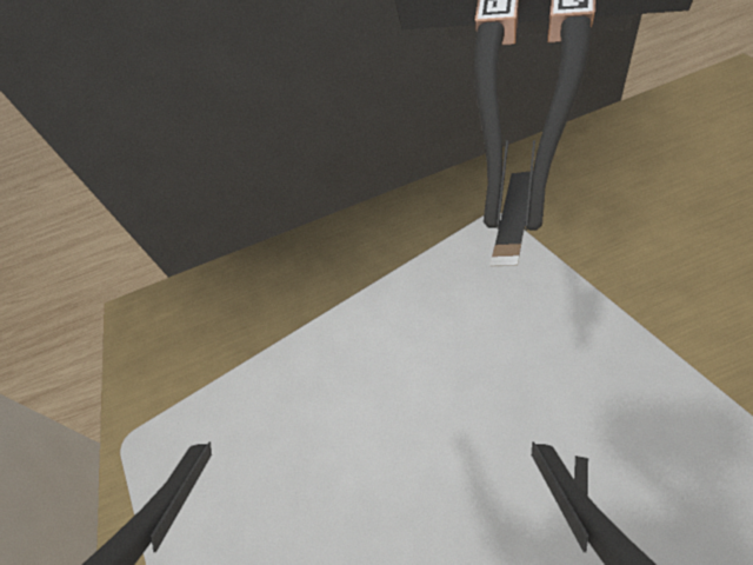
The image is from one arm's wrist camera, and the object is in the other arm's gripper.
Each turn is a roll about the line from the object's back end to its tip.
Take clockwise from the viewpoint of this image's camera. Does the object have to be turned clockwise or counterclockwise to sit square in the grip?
Clockwise
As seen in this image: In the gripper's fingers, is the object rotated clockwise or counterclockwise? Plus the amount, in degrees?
Counterclockwise, 13.4°
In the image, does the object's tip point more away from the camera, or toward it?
Toward
